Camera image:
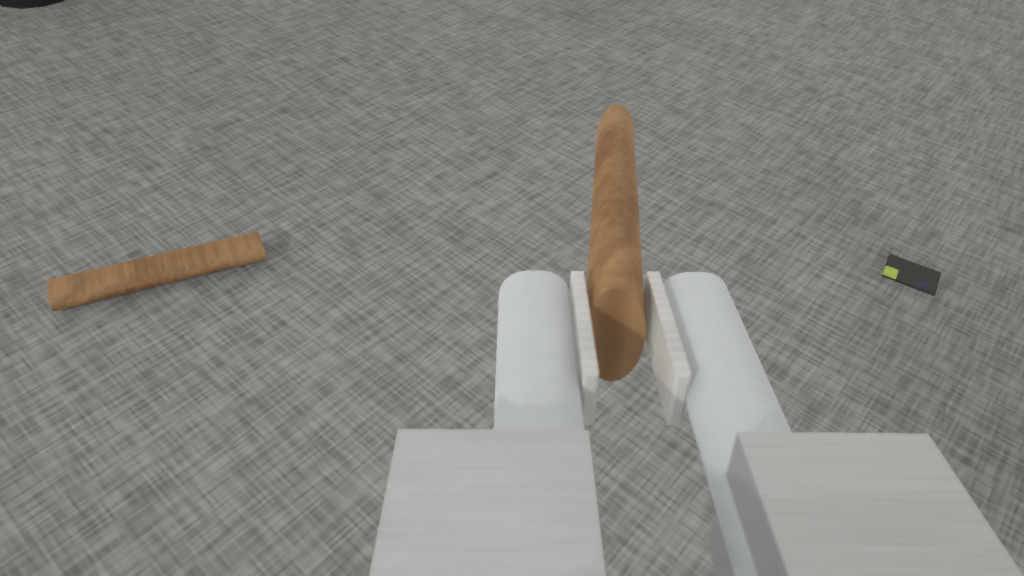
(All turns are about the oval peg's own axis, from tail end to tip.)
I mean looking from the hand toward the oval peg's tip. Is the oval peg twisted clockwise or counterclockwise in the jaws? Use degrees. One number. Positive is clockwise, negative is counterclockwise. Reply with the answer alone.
0
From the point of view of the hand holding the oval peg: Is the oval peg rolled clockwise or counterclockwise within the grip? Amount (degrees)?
0°
